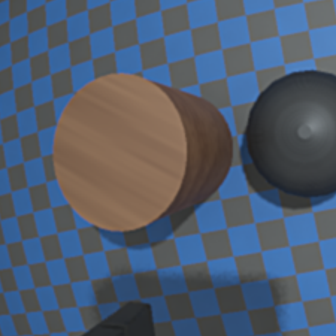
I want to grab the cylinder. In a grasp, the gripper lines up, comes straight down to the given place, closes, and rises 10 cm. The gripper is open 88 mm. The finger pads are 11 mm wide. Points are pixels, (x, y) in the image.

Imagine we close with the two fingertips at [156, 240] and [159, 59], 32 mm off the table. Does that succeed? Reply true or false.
true
